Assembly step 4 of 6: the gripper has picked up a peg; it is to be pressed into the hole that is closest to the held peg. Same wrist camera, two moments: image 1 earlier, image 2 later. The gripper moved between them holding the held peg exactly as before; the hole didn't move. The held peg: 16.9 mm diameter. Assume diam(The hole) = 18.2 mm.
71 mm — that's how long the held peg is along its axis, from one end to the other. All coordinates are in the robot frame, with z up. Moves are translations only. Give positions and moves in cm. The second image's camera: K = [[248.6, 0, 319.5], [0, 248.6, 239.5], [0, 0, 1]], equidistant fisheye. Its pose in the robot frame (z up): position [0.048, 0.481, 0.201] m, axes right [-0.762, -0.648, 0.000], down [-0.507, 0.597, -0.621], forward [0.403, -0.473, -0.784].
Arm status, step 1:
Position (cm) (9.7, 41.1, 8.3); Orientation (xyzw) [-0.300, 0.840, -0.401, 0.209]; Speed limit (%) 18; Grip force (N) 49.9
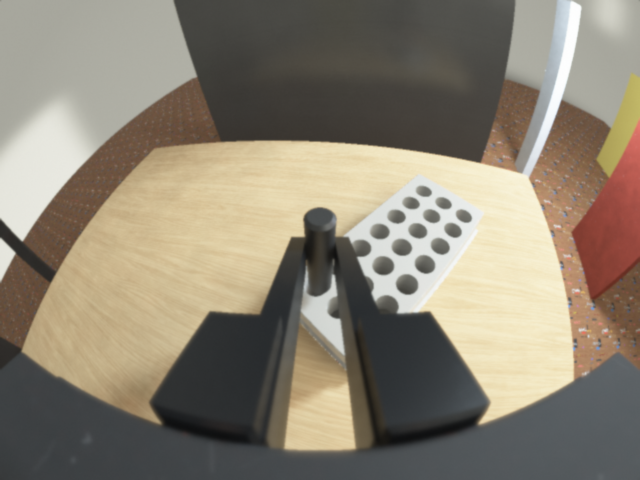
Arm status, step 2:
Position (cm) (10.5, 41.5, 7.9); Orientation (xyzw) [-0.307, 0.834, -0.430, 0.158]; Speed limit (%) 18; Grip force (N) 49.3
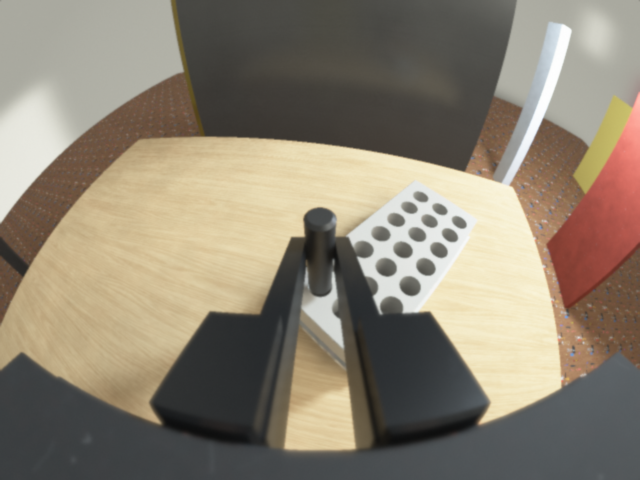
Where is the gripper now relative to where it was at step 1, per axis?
(0.8, 0.4, -0.4)

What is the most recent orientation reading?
[-0.307, 0.834, -0.430, 0.158]

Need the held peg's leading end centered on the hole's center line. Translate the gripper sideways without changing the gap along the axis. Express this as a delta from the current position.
(0.0, -0.1, 0.0)
